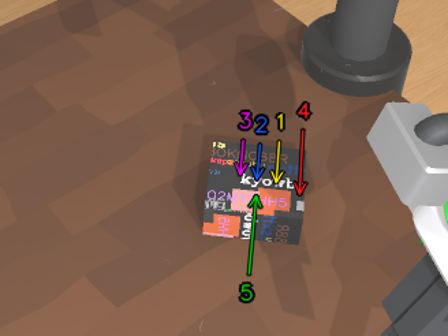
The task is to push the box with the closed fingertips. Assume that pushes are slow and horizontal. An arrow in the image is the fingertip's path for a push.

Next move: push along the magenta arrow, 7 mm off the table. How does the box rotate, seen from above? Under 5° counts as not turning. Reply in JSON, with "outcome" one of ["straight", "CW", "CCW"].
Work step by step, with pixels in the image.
The push goes from [243, 140] to [240, 174].
In the image, it goes mostly down.
The center of mass is at [255, 191]. Projected to the push's height, it's at [254, 198].
The push's line passes left of the center of mass.
Pushing down, left of the center of mass, turns it counterclockwise.
Answer: {"outcome": "CCW"}
